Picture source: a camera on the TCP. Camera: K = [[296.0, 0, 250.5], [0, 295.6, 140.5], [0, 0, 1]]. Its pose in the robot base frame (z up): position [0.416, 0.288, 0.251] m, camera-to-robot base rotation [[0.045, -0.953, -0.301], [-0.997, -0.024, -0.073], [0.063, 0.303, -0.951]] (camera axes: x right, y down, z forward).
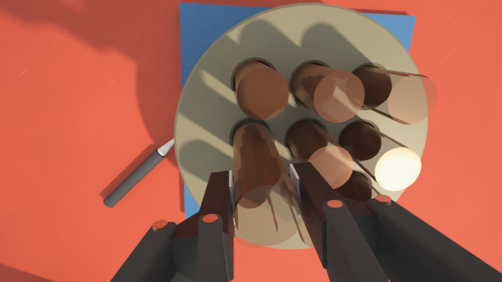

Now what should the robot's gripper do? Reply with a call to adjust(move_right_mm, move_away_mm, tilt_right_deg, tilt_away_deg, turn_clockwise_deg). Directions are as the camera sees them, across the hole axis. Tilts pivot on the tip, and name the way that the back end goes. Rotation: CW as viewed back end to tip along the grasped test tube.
adjust(0.1, 0.0, 0, 0, 0)

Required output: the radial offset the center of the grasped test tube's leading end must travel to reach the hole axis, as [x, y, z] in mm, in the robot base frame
[0.0, -0.1, 0.0]

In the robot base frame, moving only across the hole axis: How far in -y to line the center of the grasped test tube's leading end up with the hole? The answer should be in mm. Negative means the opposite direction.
0.1

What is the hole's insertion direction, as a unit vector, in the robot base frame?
[0.00, 0.00, -1.00]

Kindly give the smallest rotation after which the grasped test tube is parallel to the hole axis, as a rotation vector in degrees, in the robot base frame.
[0, 0, 0]

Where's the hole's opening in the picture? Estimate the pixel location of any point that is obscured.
[252, 138]

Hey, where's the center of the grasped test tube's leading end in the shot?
[252, 141]

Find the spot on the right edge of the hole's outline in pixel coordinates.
[272, 133]

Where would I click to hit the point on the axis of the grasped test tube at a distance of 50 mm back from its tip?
[259, 170]

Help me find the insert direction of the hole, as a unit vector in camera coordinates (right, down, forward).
[-0.06, -0.30, 0.95]

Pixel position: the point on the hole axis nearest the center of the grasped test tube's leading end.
[252, 141]

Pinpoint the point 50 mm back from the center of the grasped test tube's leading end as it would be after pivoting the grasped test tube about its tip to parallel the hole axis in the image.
[259, 170]

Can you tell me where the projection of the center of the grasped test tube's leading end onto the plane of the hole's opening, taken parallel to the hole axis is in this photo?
[252, 138]
